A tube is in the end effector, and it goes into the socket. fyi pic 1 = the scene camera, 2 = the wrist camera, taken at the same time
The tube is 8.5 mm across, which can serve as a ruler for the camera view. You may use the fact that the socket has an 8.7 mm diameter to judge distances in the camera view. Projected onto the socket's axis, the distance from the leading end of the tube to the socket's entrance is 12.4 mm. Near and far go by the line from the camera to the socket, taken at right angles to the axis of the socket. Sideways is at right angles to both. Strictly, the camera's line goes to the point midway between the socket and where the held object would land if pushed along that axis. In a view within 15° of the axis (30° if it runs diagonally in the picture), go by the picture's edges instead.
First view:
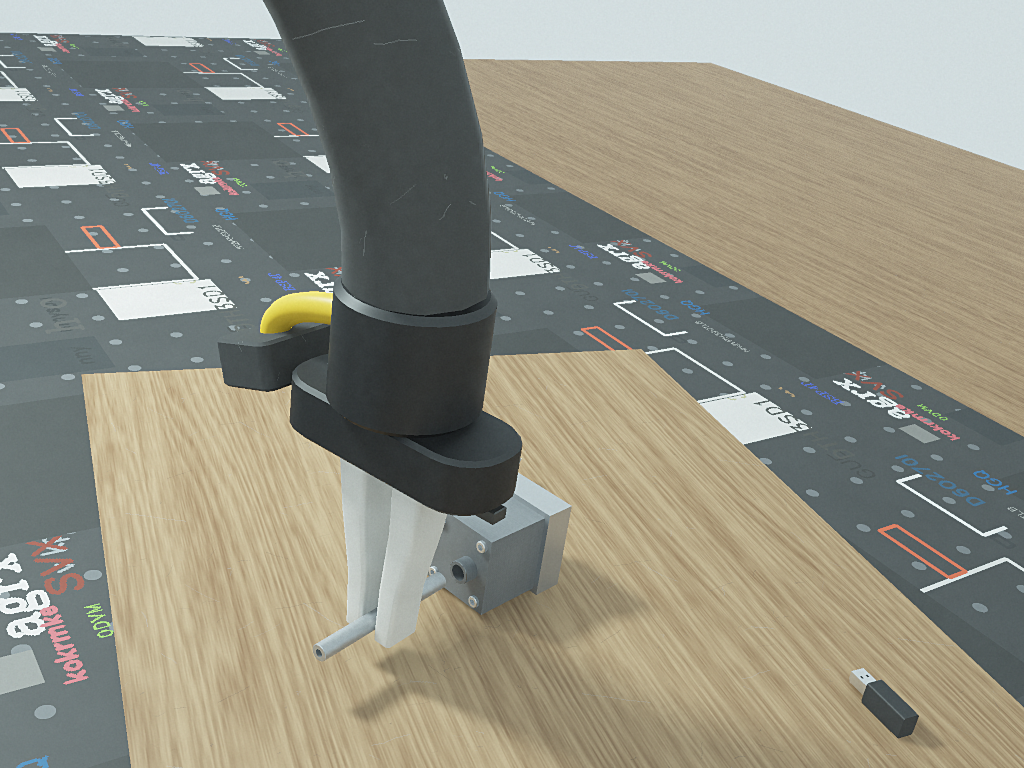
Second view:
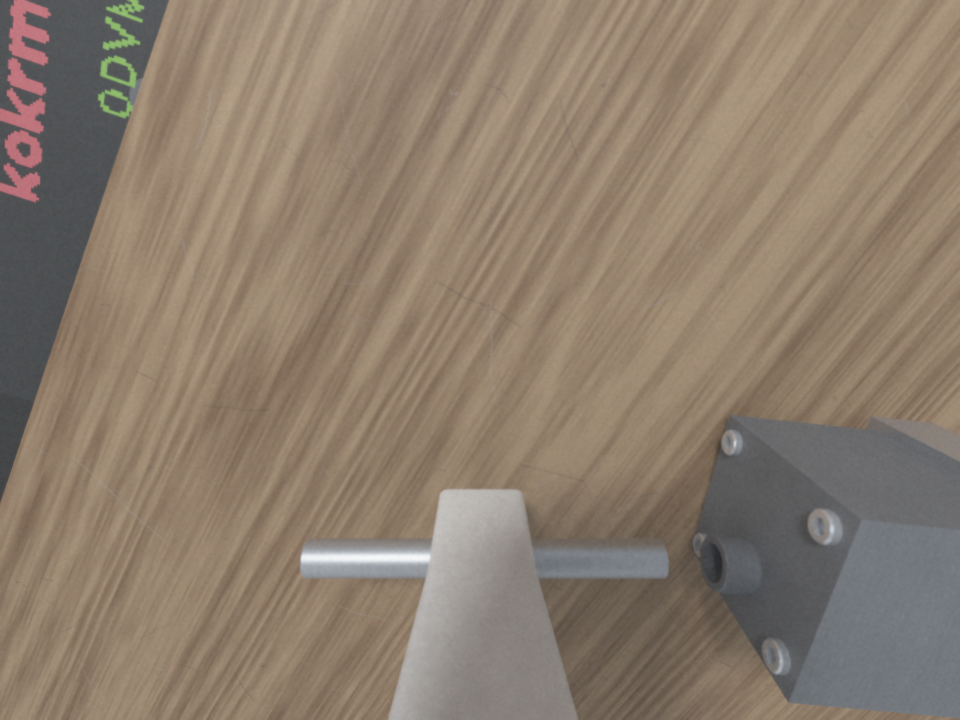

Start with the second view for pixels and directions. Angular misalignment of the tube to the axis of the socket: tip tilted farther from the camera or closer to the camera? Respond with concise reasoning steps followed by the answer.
If it were straight, the tube would be seen about 67° from end-on
It's seen about 71° from end-on
Its back end leans 71 - 67 = 4° farther from the camera, so its tip points closer to the camera
Answer: closer
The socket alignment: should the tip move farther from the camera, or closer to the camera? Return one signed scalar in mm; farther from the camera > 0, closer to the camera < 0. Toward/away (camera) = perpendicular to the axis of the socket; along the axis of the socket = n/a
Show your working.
The second view: tip at (661, 558), socket at (712, 562)
The first view: tip at (439, 580), socket at (457, 572)
Let g be the gap along the axis, d the offset away from the second view's camera, and s the offset downward in the second view
s ≈ 0.1 mm
In the second view it looks 10.7 mm out along the axis: 0.88 g + 0.47 d = 10.7
In the first view it looks -0.6 mm across the axis (down is positive): 0.99 d + 0.16 s = -0.6
Solving: g = 12.5 mm, d = -0.6 mm
Answer: +0.6
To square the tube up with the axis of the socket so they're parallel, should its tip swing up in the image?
no
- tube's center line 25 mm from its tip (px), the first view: (405, 600)
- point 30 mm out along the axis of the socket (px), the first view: (413, 593)
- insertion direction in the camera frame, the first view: [0.70, -0.23, 0.68]
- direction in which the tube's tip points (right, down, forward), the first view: [0.61, -0.27, 0.74]
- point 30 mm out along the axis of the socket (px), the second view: (585, 550)
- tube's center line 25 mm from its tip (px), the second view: (553, 558)
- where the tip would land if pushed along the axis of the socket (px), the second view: (713, 563)
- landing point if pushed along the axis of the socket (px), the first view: (457, 571)
